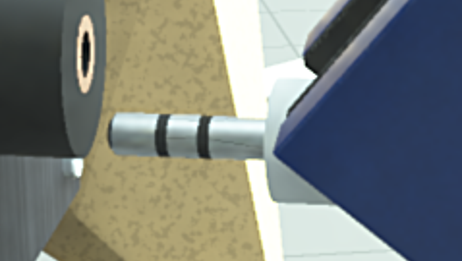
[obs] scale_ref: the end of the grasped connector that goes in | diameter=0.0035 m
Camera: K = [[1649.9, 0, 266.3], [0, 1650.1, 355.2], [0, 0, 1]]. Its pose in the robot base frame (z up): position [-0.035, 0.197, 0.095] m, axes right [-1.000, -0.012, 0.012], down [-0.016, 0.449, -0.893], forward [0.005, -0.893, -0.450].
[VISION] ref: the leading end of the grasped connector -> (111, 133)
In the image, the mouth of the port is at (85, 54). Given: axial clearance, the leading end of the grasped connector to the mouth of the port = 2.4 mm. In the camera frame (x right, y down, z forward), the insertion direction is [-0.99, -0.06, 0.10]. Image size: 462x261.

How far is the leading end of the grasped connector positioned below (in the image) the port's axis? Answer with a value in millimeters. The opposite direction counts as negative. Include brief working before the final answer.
Tip at (111, 133), port at (85, 54)
Gap along the axis ≈ 2.4 mm
Pushed straight in, it lands at (83, 132)
Its miss has a component of 78.1 px down in the image
Scale that way ≈ 12.24 px/mm
Offset = 78.1 / 12.24 = 6.4 mm
Answer: 6.4
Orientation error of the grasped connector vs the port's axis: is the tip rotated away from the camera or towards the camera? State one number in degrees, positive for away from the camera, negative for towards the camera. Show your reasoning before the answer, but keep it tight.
Tip at (111, 133)
10 mm back along its center line: (229, 138)
If it were straight, that would be at (231, 139)
The difference has a component of 1.6 px towards the camera
At about 1.57 px/mm, that's 1.6 / 1.57 = 1.0 mm
Its rear end leans asin(1.0 / 10) = 6° that way, so its tip points away from the camera
Answer: 6
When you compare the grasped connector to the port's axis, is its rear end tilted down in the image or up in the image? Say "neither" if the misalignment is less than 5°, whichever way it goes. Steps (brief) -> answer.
Tip at (111, 133)
10 mm back along its center line: (229, 138)
If it were straight, that would be at (231, 139)
The difference has a component of 1.8 px up in the image
At about 12.3 px/mm, that's 1.8 / 12.3 = 0.1 mm
Its rear end leans asin(0.1 / 10) = 1° that way, so its tip points down in the image
Answer: neither
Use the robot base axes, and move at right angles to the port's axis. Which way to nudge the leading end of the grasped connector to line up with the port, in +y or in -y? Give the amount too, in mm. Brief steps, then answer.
Move down in the image ≈ -6.4 mm, along [0.03, 0.31, -0.95]
Move away from the camera ≈ -0.2 mm, along [-0.10, -0.95, -0.31]
y: -6.4 × 0.31 + -0.2 × -0.95 = -1.8 mm
Answer: -y, 1.8 mm
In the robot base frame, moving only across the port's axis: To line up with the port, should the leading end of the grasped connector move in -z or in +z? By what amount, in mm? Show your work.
Move down in the image ≈ -6.4 mm, along [0.03, 0.31, -0.95]
Move away from the camera ≈ -0.2 mm, along [-0.10, -0.95, -0.31]
z: -6.4 × -0.95 + -0.2 × -0.31 = 6.1 mm
Answer: +z, 6.1 mm
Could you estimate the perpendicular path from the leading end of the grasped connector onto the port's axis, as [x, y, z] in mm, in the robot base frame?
[-0.2, -1.8, 6.1]
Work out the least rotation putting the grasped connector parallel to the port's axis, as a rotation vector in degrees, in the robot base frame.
[0, -3, 5]
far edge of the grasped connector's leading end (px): (115, 133)
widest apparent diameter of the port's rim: 48 px
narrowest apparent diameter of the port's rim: 10 px
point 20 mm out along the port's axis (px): (327, 65)
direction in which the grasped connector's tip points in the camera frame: [-0.98, -0.06, 0.20]
